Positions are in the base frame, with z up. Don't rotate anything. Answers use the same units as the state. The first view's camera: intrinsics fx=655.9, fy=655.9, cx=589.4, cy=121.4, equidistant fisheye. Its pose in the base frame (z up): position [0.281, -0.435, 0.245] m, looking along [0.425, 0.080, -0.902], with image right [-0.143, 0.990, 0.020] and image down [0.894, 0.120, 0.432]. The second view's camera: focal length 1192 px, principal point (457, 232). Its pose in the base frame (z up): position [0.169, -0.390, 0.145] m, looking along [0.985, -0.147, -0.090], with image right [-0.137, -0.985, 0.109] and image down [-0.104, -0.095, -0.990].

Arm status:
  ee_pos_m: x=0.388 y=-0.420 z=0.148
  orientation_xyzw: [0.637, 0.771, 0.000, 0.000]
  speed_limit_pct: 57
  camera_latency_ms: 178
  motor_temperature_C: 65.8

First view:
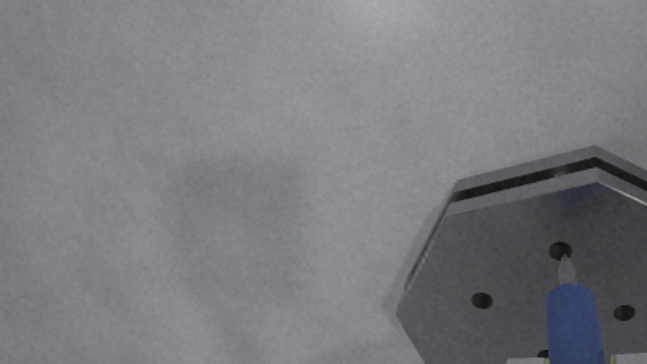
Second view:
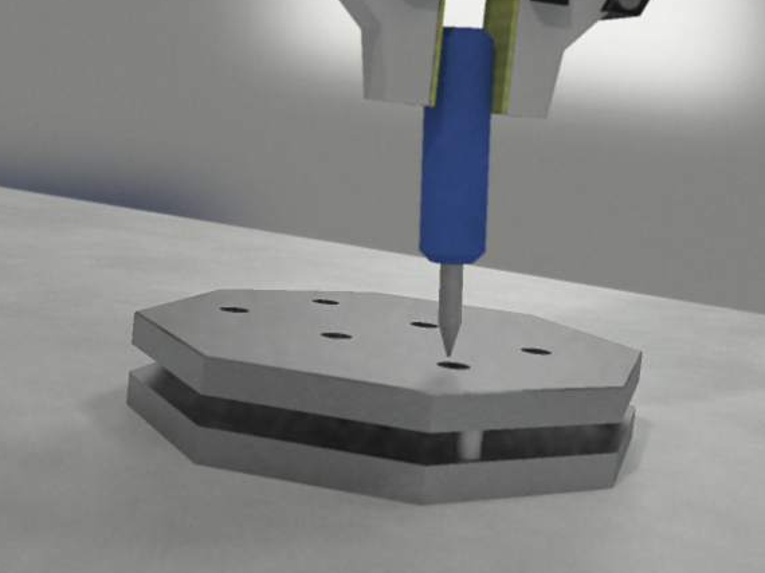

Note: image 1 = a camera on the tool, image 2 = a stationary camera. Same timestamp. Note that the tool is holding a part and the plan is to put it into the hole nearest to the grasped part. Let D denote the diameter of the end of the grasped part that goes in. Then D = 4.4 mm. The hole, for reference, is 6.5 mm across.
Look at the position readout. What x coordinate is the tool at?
0.388 m

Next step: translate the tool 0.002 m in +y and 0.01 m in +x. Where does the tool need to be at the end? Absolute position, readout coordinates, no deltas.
x=0.398 y=-0.418 z=0.148
